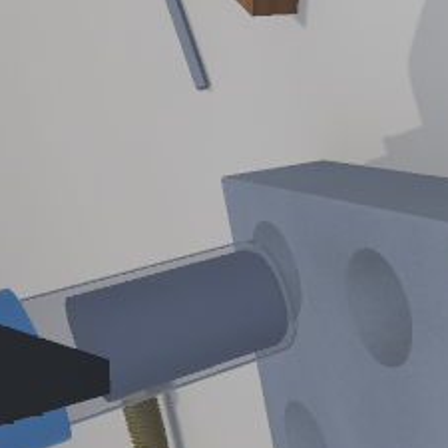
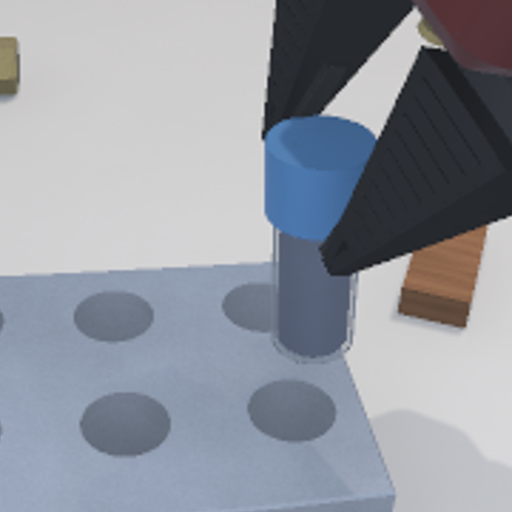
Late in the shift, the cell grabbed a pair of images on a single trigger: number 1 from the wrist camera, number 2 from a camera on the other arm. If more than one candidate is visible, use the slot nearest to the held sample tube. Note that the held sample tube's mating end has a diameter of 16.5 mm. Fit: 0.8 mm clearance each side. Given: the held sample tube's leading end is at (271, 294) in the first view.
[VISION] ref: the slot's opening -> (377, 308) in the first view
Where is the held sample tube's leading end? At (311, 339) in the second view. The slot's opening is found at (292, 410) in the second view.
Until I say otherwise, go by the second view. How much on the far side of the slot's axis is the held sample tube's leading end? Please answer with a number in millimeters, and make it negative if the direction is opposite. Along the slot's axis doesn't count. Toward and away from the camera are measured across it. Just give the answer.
7
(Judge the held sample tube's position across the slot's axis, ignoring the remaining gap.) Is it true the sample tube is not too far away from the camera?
No
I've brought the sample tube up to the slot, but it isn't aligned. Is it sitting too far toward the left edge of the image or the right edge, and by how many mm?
The right edge, 2 mm
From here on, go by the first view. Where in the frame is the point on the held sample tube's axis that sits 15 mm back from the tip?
(168, 325)
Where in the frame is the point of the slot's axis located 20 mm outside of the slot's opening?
(250, 344)
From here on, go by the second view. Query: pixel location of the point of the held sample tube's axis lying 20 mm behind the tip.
(315, 259)
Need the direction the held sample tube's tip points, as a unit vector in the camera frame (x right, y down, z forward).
[-0.04, 0.84, 0.54]
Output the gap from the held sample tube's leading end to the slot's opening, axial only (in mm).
13
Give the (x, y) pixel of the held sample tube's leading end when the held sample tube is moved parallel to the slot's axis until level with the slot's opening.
(306, 387)
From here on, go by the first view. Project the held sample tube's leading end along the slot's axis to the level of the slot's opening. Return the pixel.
(352, 273)
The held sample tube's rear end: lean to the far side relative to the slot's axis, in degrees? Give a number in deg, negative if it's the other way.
1
